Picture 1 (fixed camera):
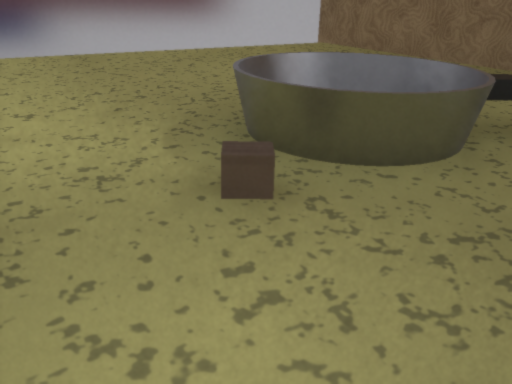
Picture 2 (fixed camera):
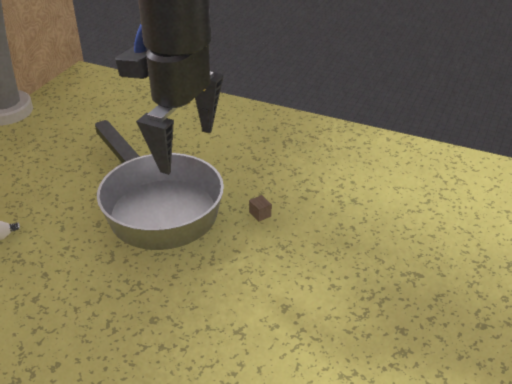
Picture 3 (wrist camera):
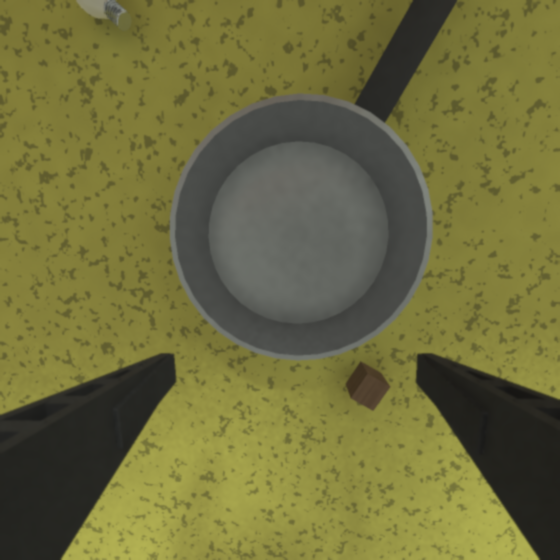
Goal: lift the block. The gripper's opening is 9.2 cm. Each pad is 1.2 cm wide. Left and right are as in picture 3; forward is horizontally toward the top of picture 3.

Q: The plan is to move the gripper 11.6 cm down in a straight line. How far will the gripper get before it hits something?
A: About 8.0 cm
